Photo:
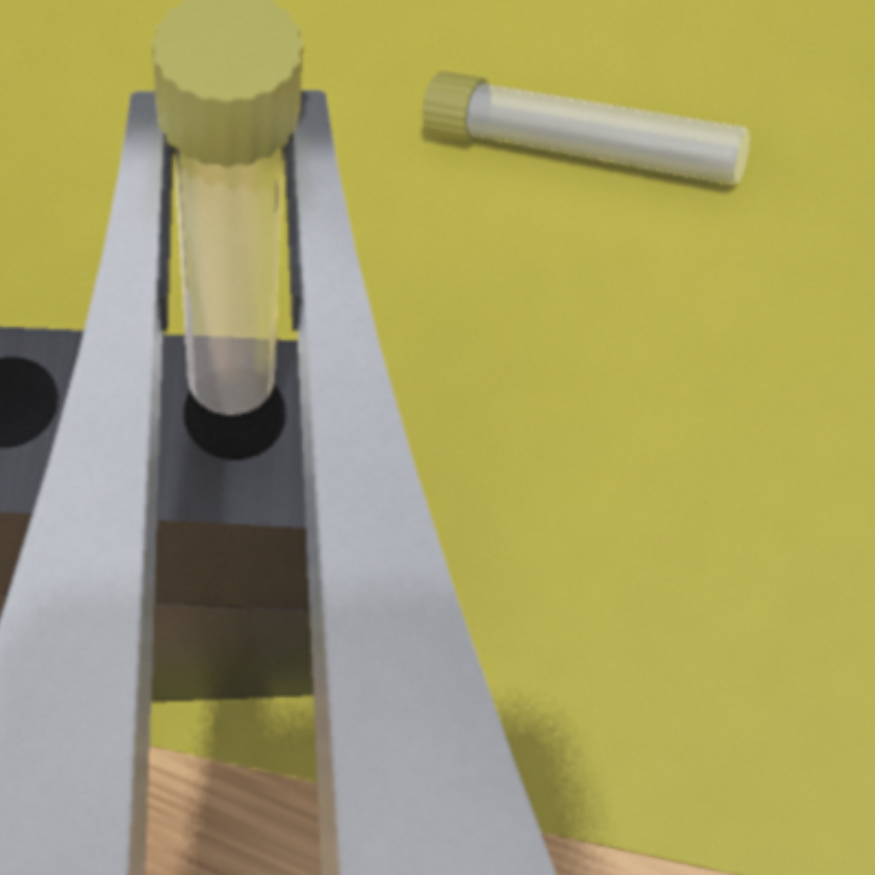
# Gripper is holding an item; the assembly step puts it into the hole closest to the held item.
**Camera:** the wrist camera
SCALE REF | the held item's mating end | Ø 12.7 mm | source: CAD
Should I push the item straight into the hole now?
Yes. It's lined up and straight, so slide it straight in.
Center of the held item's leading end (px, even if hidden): [231, 378]
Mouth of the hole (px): [234, 412]
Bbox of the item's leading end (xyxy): [192, 344, 269, 413]
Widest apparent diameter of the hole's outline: 103 px
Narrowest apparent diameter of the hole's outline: 93 px
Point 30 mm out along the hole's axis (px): [234, 310]
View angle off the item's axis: 29 degrees
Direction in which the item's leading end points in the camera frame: [0.00, 0.60, 0.80]
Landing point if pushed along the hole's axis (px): [231, 411]
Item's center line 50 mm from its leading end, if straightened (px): [229, 172]
